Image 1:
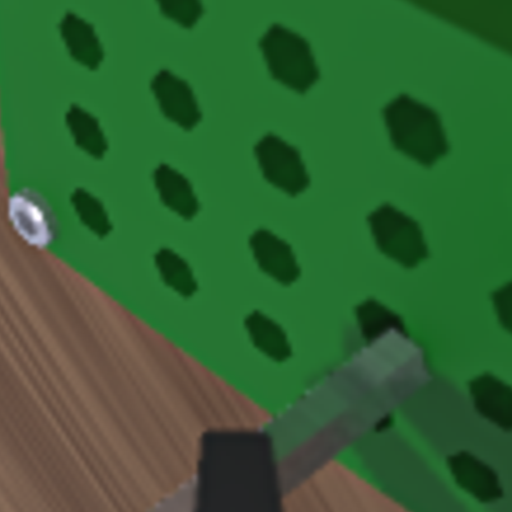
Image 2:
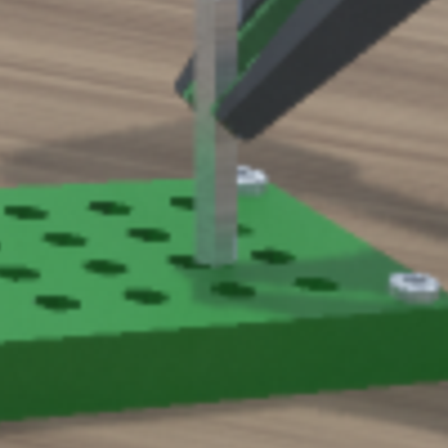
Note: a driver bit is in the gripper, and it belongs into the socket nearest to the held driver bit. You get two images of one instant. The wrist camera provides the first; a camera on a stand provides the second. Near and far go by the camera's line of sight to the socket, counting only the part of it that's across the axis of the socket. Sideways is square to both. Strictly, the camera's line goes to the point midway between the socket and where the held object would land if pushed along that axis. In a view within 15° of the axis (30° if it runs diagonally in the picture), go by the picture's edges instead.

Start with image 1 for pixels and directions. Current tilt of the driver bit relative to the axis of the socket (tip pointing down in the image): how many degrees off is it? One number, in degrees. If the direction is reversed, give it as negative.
5
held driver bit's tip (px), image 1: (404, 357)
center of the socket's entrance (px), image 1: (382, 327)
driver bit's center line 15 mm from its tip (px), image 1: (286, 450)
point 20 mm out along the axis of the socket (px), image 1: (232, 465)
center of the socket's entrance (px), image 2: (190, 261)
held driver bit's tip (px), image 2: (215, 261)
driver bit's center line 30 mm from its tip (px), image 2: (216, 41)
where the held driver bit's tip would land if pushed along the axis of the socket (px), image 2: (215, 264)
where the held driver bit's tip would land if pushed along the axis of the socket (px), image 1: (406, 354)
